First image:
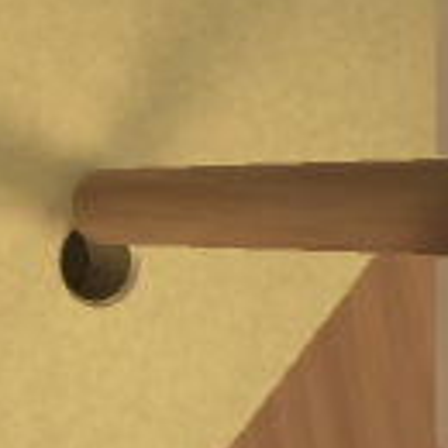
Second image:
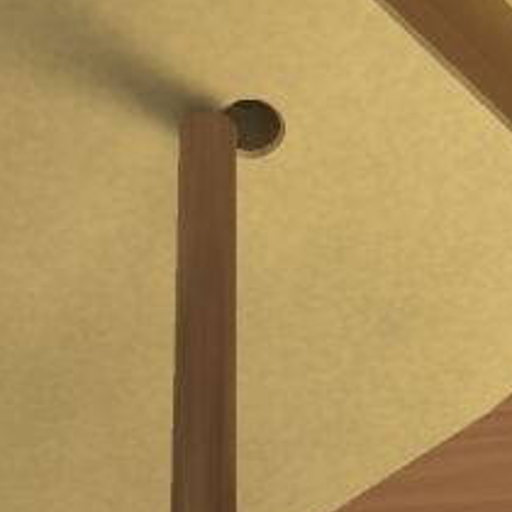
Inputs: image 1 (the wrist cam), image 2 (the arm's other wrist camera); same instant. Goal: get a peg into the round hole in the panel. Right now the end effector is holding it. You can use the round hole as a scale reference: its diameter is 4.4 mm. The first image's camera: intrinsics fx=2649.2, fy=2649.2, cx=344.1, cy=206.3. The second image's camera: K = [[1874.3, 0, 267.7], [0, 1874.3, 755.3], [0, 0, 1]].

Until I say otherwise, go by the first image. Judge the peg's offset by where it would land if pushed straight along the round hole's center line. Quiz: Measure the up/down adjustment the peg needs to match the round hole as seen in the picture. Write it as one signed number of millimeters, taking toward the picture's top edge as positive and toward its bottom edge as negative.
-3.0 mm

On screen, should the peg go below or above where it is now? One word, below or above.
below

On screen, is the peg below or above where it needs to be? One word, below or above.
above

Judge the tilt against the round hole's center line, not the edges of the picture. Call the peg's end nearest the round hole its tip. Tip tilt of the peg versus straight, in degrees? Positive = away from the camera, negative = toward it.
+6°
